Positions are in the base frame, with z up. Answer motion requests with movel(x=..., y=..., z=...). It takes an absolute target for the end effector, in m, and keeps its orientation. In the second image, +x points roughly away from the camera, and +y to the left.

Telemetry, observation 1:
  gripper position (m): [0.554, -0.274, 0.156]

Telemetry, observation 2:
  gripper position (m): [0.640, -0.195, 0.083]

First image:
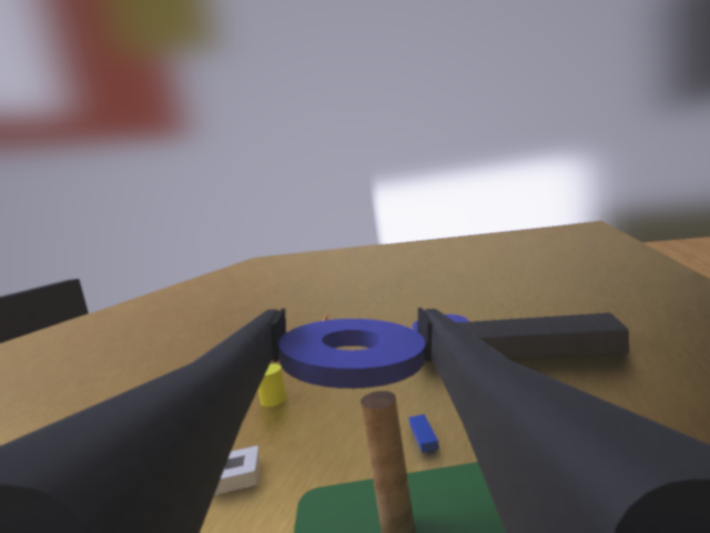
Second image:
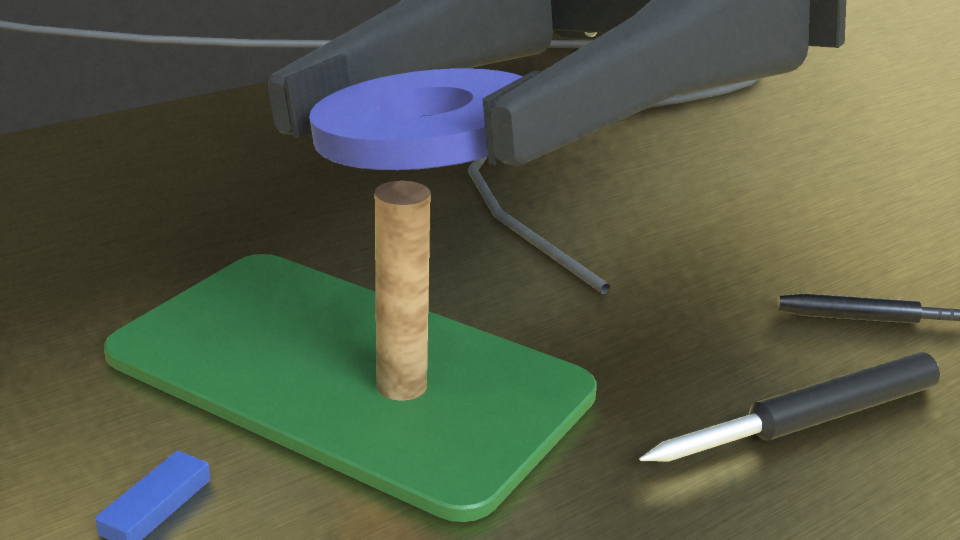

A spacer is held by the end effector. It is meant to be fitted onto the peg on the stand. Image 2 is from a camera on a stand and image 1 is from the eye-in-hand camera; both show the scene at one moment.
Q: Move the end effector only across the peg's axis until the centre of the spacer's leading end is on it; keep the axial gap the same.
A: movel(x=0.643, y=-0.189, z=0.083)
